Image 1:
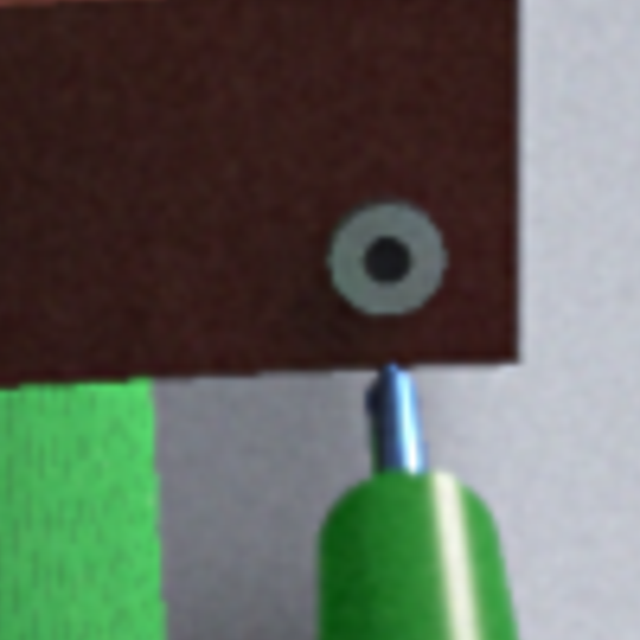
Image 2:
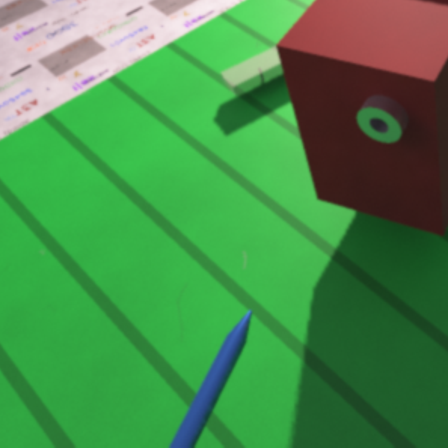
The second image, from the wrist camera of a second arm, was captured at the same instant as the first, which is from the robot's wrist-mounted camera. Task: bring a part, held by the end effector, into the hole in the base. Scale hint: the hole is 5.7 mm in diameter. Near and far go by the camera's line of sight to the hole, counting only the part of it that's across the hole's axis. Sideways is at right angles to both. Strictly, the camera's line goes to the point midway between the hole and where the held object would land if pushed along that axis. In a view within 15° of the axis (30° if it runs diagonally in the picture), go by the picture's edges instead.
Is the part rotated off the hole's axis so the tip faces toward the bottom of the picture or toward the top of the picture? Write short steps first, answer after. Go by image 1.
Tip at [387, 367]
30 mm back along its center line: [405, 524]
If it were straight, that would be at [417, 491]
The difference has a component of 33.0 px toward the bottom of the picture
At about 12.73 px/mm, that's 33.0 / 12.73 = 2.6 mm
Its tail end leans asin(2.6 / 30) = 5° that way, so its tip points toward the top of the picture
Final answer: up
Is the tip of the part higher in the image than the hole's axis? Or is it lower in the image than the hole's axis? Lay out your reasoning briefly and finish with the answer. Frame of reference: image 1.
Tip at [387, 367], hole at [387, 260]
Gap along the axis ≈ 56.5 mm
Pushed straight in, it lands at [351, 217]
Its miss has a component of 43.6 px toward the top of the picture
Scale that way ≈ 8.49 px/mm
Offset = 43.6 / 8.49 = 5.1 mm
Final answer: higher
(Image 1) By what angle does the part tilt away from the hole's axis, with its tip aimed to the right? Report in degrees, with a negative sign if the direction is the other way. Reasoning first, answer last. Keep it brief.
Tip at [387, 367]
30 mm back along its center line: [405, 524]
If it were straight, that would be at [417, 491]
The difference has a component of 12.4 px to the left
At about 13.67 px/mm, that's 12.4 / 13.67 = 0.9 mm
Its tail end leans asin(0.9 / 30) = 2° that way, so its tip points to the right
Final answer: 2
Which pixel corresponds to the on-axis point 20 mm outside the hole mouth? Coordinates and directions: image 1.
[401, 308]
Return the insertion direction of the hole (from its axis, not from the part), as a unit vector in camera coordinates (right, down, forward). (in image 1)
[-0.07, -0.46, 0.89]
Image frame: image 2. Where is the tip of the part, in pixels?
[250, 311]
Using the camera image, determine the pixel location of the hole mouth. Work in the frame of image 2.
[378, 125]
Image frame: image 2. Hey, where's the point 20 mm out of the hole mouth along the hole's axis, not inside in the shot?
[345, 180]
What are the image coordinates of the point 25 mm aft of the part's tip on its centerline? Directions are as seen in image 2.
[190, 430]
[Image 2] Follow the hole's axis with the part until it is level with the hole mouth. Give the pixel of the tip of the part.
[363, 131]
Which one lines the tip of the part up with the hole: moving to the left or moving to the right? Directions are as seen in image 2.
right
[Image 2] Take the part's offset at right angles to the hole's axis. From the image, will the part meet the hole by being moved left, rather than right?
No
